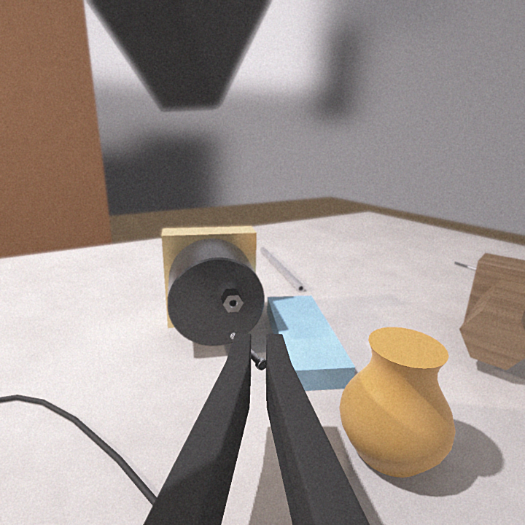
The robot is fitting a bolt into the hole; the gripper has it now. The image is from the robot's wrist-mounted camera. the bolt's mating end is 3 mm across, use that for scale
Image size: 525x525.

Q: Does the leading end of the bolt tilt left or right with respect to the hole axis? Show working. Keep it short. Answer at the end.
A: Leading end at (233, 335)
20 mm back along its center line: (255, 358)
If it were straight, that would be at (240, 361)
The difference has a component of 15.6 px right
At about 2.5 px/mm, that's 15.6 / 2.5 = 6.2 mm
Its tail end leans asin(6.2 / 20) = 18° that way, so its leading end points left
Answer: left
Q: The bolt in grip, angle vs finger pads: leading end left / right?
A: left
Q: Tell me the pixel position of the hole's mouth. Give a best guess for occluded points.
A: (233, 303)
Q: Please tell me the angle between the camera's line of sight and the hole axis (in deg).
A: 27
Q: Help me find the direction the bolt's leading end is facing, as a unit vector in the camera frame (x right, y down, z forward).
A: [-0.51, -0.28, 0.81]
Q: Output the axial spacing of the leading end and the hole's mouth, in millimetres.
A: 30.7
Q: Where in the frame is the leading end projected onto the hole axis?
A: (242, 333)
